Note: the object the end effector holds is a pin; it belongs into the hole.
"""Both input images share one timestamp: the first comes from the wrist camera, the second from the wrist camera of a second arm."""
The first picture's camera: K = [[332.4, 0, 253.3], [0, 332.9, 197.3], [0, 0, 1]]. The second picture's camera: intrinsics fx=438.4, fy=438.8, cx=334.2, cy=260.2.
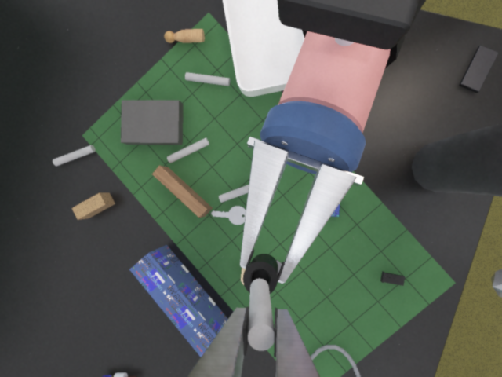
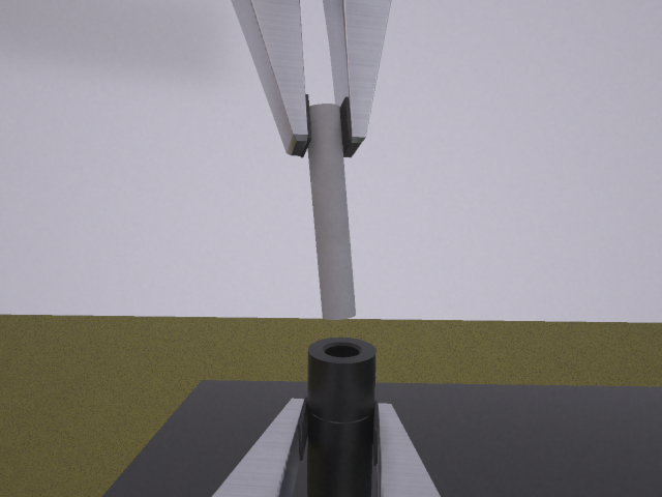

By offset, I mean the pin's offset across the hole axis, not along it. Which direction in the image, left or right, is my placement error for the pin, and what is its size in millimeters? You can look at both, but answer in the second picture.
Left, 1 mm
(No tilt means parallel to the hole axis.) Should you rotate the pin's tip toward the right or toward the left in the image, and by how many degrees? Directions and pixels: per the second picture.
Toward the left, 5.8°
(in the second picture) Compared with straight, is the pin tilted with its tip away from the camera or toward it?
It's tilted with its tip toward the camera.
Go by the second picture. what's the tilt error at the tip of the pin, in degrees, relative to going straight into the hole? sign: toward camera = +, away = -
+4.5°
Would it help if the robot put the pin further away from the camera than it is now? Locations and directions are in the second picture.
No
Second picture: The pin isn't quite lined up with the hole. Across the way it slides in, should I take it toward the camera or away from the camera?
toward
